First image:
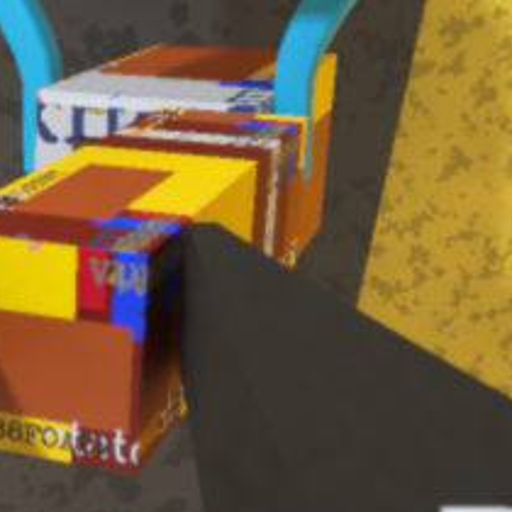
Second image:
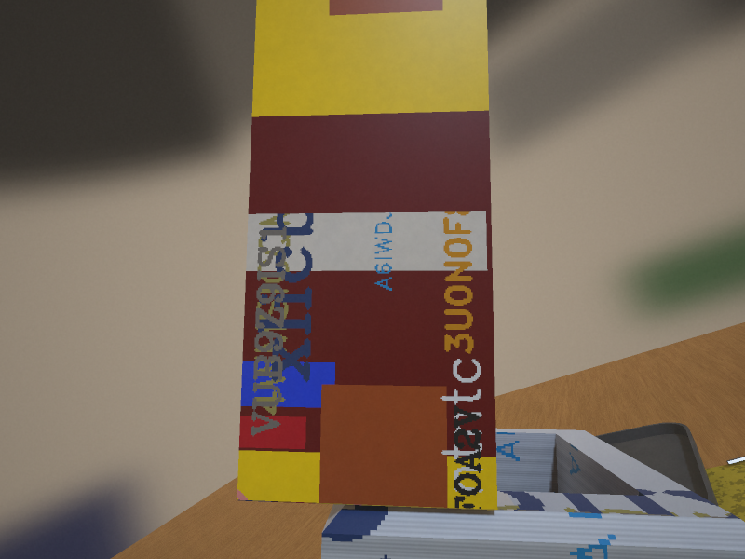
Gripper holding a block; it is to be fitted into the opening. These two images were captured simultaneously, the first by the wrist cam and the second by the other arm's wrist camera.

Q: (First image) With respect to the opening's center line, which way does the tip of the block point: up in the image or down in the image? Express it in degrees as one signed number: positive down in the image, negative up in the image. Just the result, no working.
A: 0
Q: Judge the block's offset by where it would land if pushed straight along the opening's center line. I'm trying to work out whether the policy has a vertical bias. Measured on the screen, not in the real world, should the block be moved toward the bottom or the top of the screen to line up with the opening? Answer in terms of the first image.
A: Bottom
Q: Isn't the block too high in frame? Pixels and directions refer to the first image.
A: Yes
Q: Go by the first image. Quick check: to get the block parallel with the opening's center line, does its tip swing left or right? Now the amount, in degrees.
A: 0°
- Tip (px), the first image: (228, 184)
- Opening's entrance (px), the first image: (143, 219)
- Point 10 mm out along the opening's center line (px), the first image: (126, 232)
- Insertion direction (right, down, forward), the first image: [0.38, -0.31, 0.87]
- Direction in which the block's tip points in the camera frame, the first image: [0.38, -0.31, 0.87]
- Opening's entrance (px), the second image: (485, 454)
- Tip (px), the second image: (373, 466)
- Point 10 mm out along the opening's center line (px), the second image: (484, 378)
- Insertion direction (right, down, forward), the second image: [-0.01, 0.99, -0.11]
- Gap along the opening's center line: 0.0 cm
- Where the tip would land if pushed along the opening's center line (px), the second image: (373, 469)
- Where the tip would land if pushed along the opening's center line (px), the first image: (229, 184)
